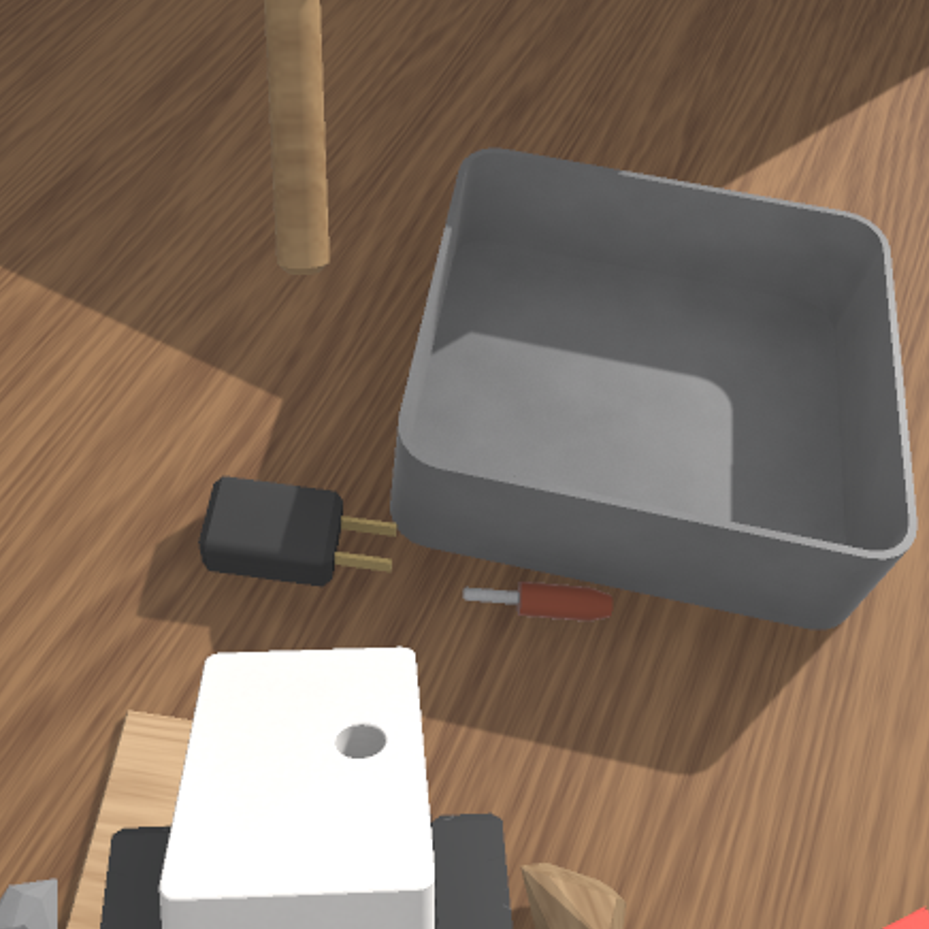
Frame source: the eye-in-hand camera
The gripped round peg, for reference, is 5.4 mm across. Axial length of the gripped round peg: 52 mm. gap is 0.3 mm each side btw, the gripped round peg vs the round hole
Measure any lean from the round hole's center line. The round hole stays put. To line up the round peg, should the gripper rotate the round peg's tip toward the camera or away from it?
Rotate the tip 2° away from the camera.

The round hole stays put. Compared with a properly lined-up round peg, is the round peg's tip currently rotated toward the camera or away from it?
The tip is rotated 2° toward the camera.

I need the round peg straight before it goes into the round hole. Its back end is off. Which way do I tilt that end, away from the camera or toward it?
Toward the camera.

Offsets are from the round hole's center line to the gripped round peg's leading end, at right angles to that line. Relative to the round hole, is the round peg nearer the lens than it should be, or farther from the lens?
Nearer

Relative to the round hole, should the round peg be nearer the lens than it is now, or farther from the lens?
Farther

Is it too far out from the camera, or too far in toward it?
Too far in toward the camera, 3.7 mm.

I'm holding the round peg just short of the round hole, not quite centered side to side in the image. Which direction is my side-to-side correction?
Rightward.

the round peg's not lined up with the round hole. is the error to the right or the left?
to the left
